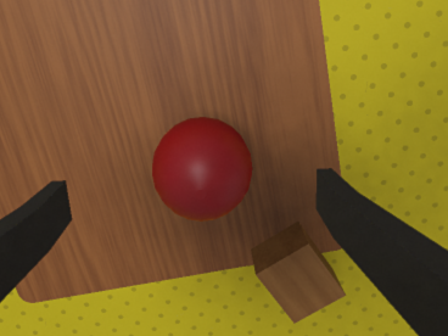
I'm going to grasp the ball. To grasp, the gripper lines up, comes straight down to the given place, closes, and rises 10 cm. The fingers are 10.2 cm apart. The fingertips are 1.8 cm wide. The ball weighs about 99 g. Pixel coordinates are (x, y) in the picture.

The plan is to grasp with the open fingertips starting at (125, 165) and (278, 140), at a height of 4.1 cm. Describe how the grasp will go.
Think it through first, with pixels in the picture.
Way in: clear.
The fingers overlap it by 2.6 cm from their tips.
Width at the pads: 6.5 cm
Once gripped, the pads press on it about 15° from head-on.
Weight: about 99 g
Center of mass: (202, 166), 1.3 cm horizontally from the middle of where it's gripped
The pads can hold that.
Answer: It's held firmly, and lifts cleanly.
